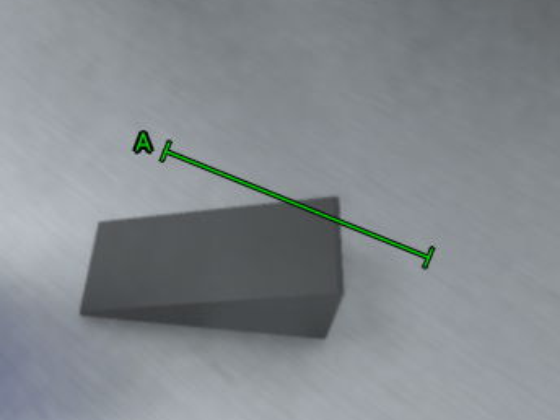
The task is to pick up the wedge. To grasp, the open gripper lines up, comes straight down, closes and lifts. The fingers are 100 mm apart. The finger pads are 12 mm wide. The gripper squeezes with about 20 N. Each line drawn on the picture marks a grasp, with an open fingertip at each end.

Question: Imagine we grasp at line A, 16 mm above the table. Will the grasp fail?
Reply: Yes.
